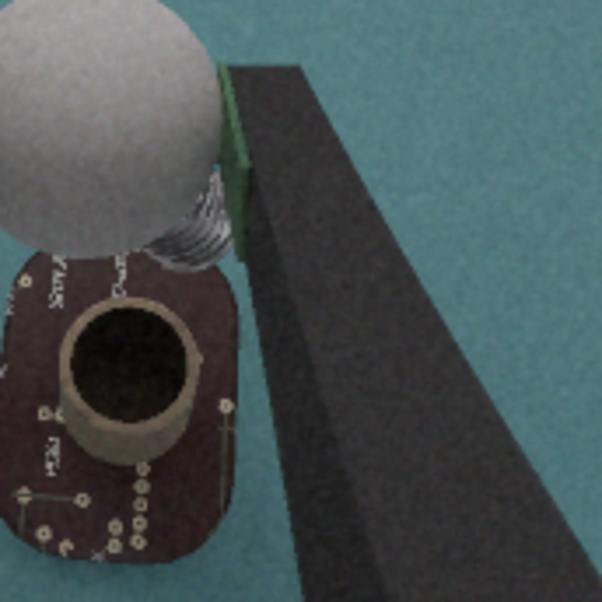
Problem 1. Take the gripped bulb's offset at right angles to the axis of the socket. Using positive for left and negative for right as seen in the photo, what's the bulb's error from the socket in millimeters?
-4.8 mm
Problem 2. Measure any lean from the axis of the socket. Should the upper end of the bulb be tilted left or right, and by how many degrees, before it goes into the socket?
Right, 25.5 degrees
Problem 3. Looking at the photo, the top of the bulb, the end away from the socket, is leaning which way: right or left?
left
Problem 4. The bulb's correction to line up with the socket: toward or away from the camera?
Toward
